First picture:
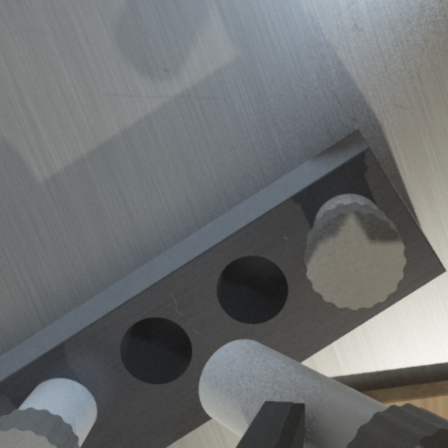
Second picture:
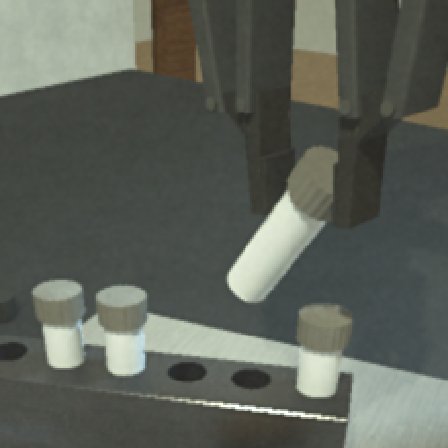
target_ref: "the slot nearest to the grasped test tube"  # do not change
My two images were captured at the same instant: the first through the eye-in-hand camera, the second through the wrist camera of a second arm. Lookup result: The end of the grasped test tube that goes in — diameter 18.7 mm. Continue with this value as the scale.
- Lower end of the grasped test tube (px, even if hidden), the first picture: (235, 379)
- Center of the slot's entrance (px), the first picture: (252, 290)
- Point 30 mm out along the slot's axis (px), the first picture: (243, 324)
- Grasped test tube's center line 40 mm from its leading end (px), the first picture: (344, 442)
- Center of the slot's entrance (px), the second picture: (251, 378)
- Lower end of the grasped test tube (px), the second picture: (246, 285)
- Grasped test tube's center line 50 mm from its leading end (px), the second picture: (309, 202)
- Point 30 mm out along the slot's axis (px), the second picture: (254, 321)
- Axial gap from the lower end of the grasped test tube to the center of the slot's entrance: 49 mm
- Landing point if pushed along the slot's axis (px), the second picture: (241, 383)
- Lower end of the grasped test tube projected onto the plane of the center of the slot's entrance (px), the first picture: (251, 312)

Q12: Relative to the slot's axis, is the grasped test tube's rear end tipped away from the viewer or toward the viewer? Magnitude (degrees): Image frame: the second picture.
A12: Toward, 23°

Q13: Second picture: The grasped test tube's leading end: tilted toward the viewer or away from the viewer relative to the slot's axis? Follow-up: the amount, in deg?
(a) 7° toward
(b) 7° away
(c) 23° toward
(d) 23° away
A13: d

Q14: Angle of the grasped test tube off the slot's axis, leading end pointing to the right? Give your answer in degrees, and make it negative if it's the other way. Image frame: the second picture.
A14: -26

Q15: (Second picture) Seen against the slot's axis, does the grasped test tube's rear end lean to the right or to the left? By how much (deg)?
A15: Right, 26°

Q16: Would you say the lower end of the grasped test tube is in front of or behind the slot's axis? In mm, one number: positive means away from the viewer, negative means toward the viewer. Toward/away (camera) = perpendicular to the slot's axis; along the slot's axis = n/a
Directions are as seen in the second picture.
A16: -5

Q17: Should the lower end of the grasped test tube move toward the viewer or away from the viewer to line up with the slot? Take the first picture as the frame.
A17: Toward

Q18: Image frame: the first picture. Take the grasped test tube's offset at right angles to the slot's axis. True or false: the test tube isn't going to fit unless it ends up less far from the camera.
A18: True

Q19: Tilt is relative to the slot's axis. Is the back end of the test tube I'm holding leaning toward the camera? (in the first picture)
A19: Yes.

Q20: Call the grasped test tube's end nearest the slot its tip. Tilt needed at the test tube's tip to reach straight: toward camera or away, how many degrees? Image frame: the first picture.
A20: Toward, 10°
